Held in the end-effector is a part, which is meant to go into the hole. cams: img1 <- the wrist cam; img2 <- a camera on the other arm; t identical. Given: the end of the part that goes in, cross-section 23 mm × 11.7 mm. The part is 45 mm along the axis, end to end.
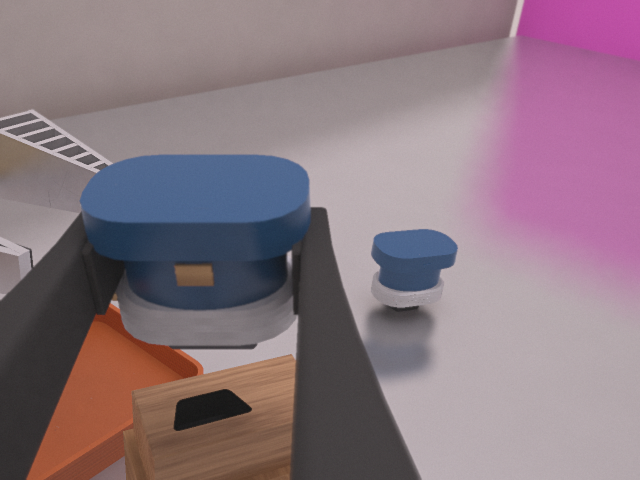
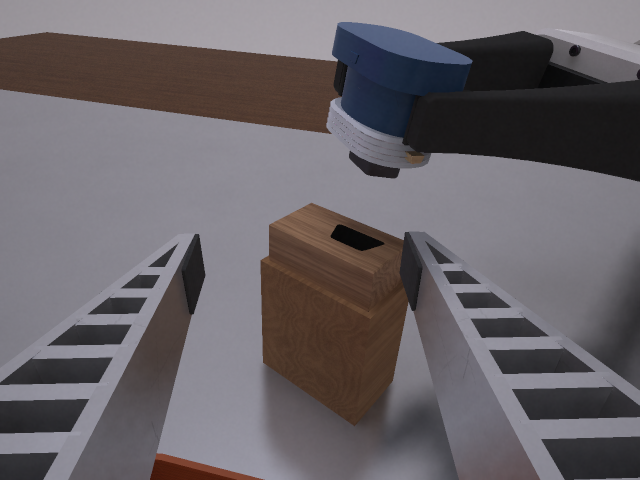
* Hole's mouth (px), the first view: (208, 407)
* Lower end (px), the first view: (215, 335)
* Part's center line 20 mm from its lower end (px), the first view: (208, 273)
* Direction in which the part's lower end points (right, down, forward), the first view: [0.00, 0.84, 0.54]
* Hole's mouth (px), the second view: (353, 238)
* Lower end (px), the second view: (369, 165)
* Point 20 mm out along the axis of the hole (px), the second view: (358, 194)
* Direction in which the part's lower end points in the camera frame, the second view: [-0.17, 0.81, 0.56]
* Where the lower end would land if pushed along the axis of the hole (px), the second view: (361, 233)
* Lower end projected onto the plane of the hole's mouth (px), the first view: (213, 420)

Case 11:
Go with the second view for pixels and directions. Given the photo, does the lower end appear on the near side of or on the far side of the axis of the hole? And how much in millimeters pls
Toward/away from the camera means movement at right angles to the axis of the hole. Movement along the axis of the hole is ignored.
4.5 mm to the far side

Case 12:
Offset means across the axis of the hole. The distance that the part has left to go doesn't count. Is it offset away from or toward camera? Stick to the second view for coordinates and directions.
Away

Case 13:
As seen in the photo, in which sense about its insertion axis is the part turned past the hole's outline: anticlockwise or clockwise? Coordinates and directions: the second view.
clockwise

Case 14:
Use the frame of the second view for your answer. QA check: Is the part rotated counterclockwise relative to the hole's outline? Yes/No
No

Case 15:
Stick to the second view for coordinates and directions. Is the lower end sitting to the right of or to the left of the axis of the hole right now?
Right

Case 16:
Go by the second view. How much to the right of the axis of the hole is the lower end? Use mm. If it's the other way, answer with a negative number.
3.1

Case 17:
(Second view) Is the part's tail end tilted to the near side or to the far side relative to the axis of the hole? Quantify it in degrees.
2° to the near side
